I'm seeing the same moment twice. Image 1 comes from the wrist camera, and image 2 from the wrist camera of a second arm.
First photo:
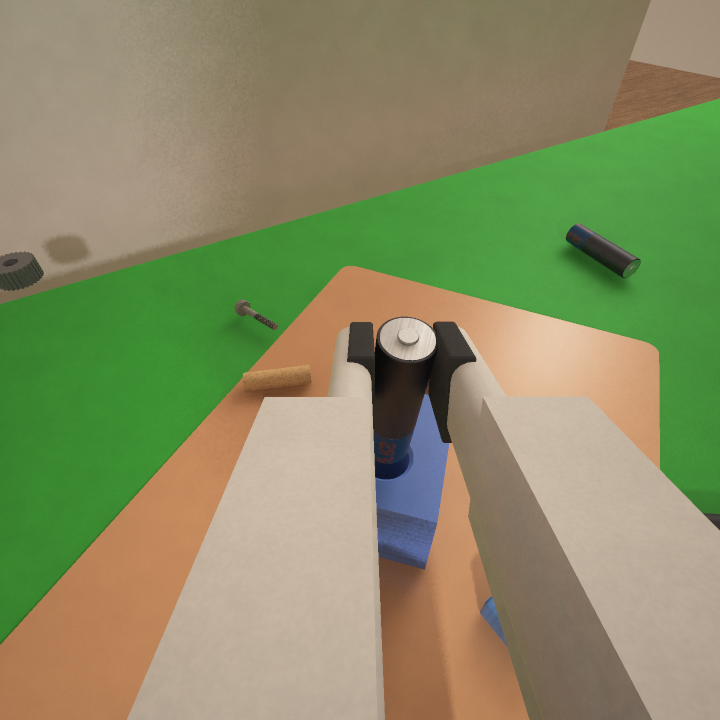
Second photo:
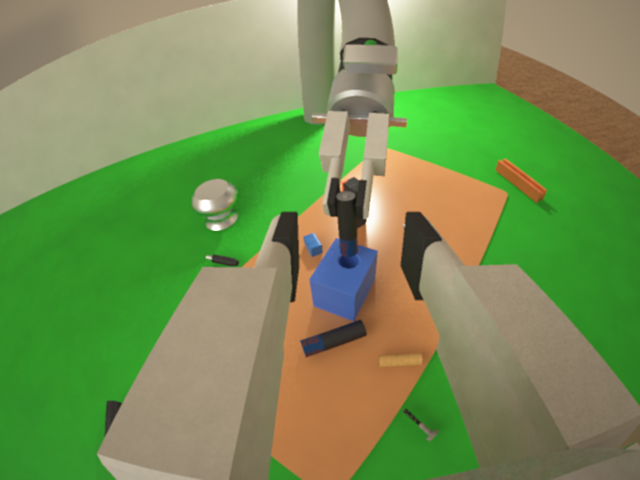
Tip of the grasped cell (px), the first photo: [386, 443]
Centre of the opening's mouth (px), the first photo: [385, 455]
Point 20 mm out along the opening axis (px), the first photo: [387, 428]
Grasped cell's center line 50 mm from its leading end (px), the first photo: [401, 369]
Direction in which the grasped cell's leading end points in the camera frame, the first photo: [-0.05, 0.62, 0.78]
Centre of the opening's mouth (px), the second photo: [348, 259]
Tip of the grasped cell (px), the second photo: [349, 251]
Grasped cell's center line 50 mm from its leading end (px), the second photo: [346, 209]
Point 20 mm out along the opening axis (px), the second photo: [348, 246]
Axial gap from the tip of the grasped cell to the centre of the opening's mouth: 11.4 mm
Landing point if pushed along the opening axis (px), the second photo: [349, 258]
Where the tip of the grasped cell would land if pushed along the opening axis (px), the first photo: [385, 458]
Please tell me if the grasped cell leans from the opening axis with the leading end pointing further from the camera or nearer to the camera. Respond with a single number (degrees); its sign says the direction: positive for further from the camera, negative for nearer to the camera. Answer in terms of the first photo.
6
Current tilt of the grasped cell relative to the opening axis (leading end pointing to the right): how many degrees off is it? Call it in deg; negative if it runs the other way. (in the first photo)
-4
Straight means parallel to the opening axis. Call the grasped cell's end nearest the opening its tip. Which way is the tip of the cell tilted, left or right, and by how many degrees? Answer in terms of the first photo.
Left, 4 degrees
